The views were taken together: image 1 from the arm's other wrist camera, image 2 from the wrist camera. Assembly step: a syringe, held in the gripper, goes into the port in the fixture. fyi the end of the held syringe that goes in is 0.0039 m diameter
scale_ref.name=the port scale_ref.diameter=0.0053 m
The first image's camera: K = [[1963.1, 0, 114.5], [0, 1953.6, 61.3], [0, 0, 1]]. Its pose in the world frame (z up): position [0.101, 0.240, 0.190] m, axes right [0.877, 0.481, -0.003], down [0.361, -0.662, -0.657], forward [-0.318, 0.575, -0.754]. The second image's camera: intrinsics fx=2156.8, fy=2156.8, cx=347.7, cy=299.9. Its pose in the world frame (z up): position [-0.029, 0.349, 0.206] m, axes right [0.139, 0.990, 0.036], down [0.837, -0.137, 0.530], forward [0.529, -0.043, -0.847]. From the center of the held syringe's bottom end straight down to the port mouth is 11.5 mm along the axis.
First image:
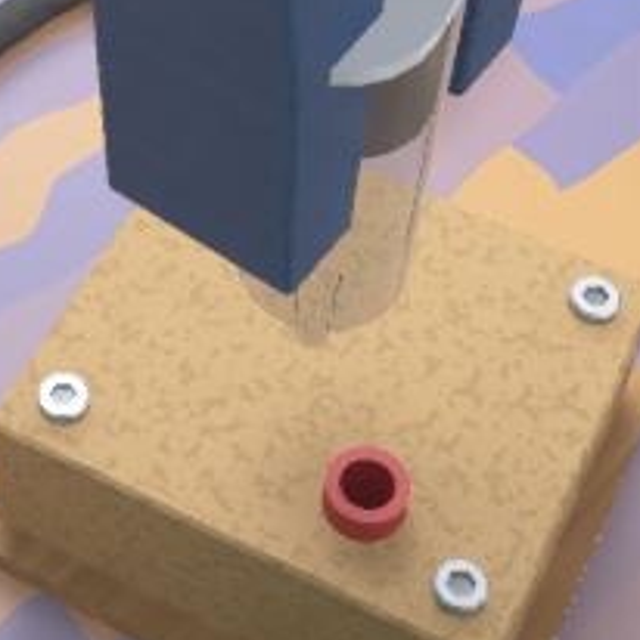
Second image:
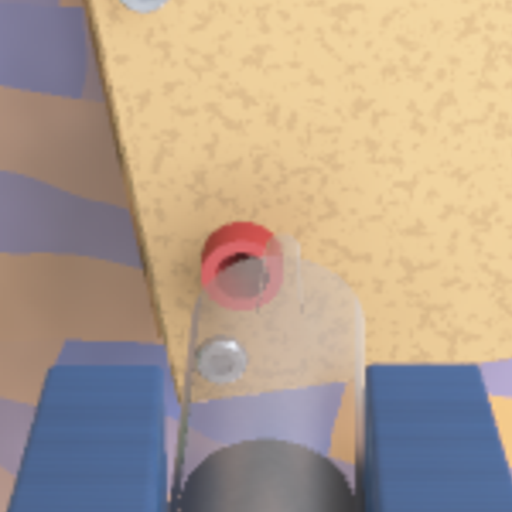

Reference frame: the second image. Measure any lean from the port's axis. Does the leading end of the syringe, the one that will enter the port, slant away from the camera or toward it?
toward
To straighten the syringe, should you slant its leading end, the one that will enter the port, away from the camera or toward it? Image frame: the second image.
away
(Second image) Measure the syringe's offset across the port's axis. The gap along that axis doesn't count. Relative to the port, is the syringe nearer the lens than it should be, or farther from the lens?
Nearer
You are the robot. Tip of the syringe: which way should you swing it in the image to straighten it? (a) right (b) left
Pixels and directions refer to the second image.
b
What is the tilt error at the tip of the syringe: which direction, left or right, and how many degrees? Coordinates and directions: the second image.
Right, 2°
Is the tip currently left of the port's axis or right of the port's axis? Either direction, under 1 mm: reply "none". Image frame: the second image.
Right
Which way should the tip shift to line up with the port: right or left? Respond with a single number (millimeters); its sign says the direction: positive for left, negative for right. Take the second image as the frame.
4
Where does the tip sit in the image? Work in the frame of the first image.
(310, 333)
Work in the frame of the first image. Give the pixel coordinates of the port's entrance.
(367, 484)
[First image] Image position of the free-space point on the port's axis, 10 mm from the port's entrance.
(378, 428)
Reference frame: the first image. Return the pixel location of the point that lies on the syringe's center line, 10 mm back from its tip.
(319, 275)
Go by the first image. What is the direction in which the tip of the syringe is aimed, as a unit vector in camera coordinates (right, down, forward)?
[0.00, 0.62, 0.79]
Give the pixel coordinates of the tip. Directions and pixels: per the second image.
(283, 248)
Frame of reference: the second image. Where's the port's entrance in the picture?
(242, 276)
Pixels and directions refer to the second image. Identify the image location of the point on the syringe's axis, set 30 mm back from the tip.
(271, 452)
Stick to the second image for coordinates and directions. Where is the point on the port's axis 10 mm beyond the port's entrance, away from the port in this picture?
(241, 332)
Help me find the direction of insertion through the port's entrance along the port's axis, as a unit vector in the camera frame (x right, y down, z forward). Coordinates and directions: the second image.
[-0.04, -0.53, 0.85]
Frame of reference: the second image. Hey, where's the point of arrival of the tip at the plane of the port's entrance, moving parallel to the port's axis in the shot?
(281, 186)
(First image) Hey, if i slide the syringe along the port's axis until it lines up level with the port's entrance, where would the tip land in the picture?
(301, 399)
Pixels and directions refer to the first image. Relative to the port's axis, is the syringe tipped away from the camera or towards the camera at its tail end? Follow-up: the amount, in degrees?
Towards, 3°
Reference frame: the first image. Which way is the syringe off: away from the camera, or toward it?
away
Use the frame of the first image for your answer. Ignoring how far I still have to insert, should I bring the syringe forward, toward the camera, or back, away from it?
I should bring it forward.
